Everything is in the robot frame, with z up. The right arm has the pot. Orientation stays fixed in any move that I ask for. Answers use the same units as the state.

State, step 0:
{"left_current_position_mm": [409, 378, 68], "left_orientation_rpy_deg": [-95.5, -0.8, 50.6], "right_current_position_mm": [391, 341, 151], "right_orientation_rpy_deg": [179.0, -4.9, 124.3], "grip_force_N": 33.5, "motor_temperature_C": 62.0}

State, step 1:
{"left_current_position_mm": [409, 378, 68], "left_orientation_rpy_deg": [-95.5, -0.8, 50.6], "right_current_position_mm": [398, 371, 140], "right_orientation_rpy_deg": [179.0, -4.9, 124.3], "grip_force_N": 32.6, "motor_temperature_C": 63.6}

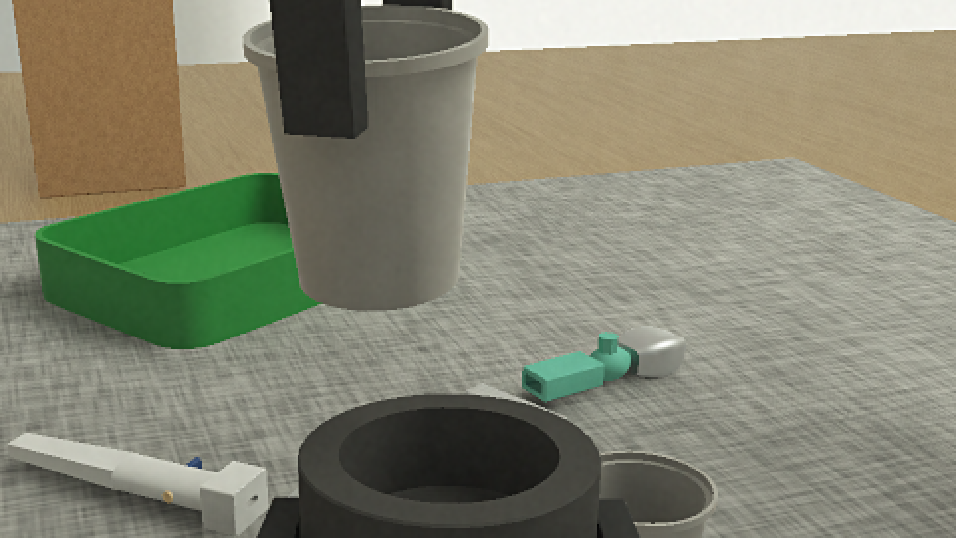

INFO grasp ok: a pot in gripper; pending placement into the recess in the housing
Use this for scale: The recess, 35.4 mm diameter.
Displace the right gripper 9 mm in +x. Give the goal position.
[407, 371, 140]
